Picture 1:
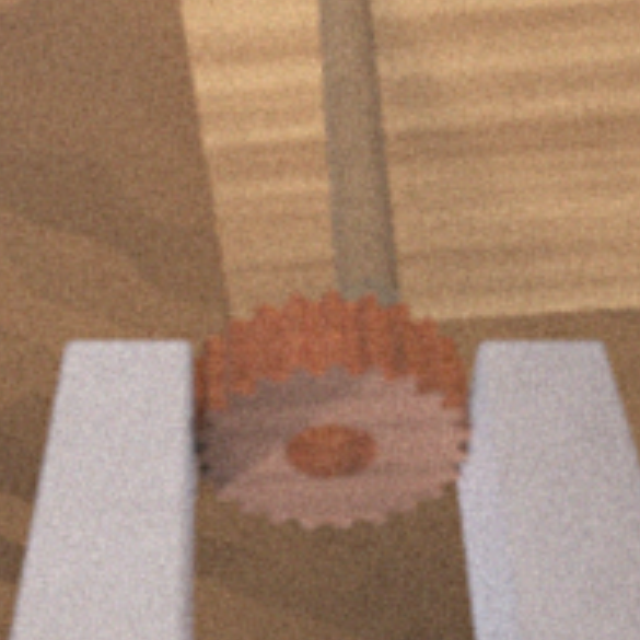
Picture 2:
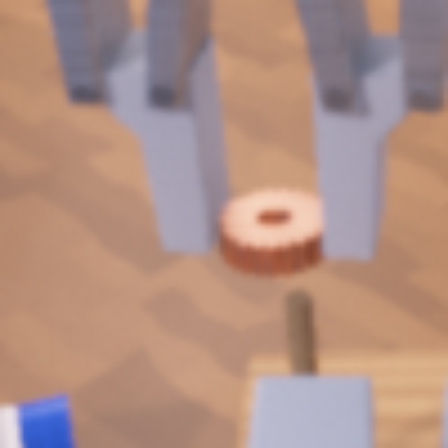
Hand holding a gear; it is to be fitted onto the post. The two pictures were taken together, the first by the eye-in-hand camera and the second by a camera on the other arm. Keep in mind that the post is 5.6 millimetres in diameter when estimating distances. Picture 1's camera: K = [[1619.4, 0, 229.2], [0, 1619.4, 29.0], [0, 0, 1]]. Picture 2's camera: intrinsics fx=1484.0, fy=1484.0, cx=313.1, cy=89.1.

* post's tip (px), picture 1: (368, 300)
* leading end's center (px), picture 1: (327, 377)
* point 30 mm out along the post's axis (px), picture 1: (394, 623)
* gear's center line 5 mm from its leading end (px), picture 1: (330, 429)
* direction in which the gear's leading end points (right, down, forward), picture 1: [0.00, -0.66, 0.75]
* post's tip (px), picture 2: (298, 297)
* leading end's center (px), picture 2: (276, 248)
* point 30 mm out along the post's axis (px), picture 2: (288, 164)
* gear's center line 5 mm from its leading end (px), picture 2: (275, 226)
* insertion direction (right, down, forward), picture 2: [0.06, 0.90, 0.44]
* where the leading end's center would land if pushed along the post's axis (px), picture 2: (280, 290)
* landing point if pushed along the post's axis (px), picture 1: (322, 283)

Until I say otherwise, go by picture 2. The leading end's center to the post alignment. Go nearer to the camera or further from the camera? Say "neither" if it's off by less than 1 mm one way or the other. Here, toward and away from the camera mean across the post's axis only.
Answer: nearer

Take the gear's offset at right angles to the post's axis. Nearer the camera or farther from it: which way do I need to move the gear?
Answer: Nearer the camera.

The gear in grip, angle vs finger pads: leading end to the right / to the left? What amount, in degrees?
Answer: Hard to tell from this view: probably between 15.0° left and 15.0° right. A closer look or another angle would help.

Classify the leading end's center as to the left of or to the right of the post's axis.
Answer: left

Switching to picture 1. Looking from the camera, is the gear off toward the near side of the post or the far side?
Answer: Near side

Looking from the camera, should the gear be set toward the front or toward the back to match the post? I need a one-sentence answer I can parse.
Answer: It should be set toward the back.
